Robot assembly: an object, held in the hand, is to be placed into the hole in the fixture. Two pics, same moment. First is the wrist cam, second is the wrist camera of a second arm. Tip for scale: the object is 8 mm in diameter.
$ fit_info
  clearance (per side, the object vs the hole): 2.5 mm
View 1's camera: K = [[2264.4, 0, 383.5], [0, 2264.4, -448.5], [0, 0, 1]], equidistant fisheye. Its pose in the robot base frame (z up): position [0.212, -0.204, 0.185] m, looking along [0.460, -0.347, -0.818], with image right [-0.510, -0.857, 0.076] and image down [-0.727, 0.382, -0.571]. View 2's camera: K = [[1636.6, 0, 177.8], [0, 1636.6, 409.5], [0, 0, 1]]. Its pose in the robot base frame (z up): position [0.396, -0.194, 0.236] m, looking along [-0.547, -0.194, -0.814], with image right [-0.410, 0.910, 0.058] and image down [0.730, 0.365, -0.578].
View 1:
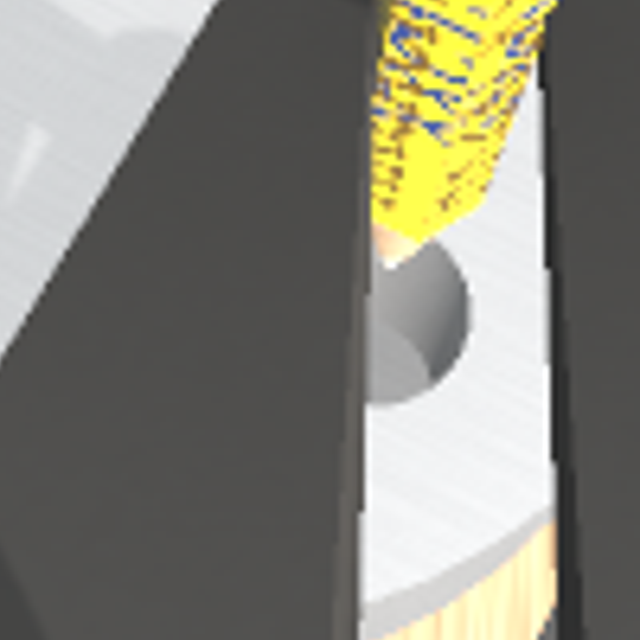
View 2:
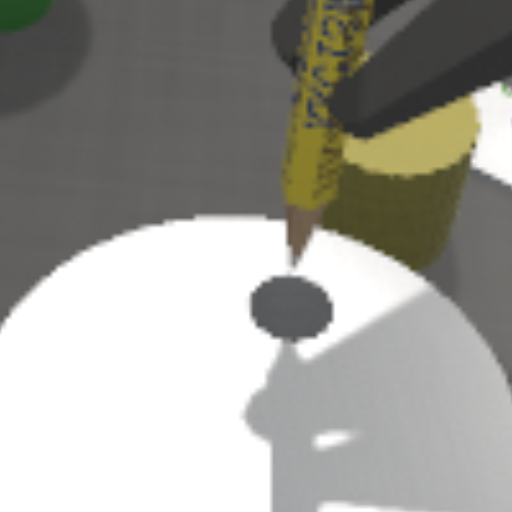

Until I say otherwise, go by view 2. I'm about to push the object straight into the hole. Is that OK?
Yes. It's lined up and straight, so guide it straight in.

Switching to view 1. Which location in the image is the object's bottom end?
(389, 262)

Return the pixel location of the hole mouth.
(369, 310)

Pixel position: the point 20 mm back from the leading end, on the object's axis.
(419, 152)

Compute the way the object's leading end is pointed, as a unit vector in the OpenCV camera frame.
[-0.08, 0.57, 0.82]

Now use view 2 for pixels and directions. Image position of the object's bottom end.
(293, 267)

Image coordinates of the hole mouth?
(291, 307)

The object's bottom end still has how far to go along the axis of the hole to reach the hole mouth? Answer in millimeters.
9.2 mm

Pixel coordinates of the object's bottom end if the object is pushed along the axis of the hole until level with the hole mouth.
(286, 306)

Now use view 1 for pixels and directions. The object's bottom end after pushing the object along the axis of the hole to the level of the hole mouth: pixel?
(378, 302)
